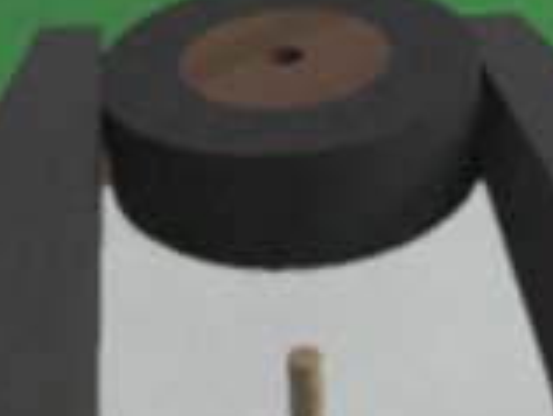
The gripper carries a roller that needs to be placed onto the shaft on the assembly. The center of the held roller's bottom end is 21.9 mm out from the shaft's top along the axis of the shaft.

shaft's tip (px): [304, 356]
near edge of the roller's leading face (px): [299, 276]
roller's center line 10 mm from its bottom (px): [286, 82]
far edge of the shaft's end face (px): [304, 345]
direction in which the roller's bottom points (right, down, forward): [0.12, 0.92, 0.38]
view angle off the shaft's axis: 53°
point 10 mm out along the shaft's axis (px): [301, 278]
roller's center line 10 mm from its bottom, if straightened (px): [291, 82]
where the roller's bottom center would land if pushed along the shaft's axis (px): [302, 343]
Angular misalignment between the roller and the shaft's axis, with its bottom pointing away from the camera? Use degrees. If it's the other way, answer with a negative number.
0
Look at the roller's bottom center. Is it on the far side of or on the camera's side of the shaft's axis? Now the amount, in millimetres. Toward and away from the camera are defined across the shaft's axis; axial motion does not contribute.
far side, 2 mm
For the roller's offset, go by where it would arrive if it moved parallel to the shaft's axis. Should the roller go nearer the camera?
Yes
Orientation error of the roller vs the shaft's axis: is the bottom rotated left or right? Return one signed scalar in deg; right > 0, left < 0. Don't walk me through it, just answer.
3
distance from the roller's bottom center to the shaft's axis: 2 mm
